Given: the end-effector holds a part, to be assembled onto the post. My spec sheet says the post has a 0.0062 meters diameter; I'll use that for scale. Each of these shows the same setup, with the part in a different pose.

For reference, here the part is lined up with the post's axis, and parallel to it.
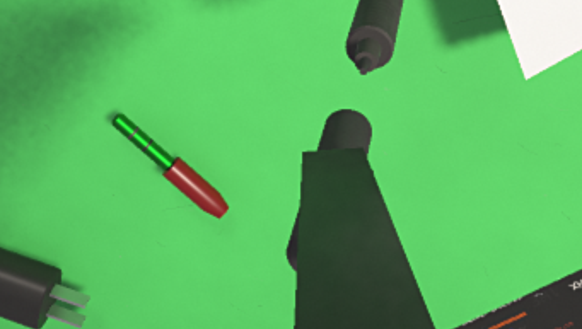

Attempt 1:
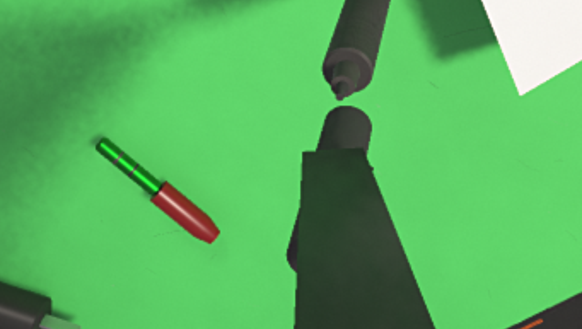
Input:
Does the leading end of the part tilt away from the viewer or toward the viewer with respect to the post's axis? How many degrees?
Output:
2° toward
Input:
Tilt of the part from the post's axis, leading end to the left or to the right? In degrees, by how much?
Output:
1° left
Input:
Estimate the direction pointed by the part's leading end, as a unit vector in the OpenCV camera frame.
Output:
[0.20, -0.45, 0.87]

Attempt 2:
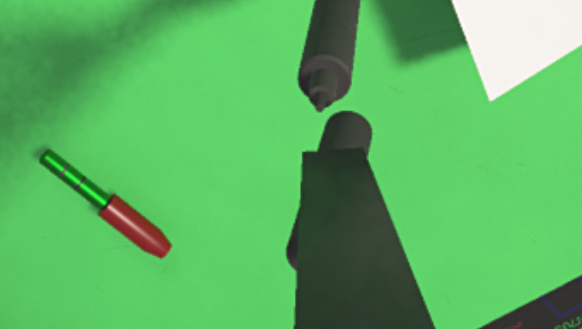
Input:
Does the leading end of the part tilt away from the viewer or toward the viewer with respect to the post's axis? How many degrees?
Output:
0°
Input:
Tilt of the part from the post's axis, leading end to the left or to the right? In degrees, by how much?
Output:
5° right
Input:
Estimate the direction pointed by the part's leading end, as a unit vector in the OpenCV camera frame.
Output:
[0.20, -0.40, 0.89]
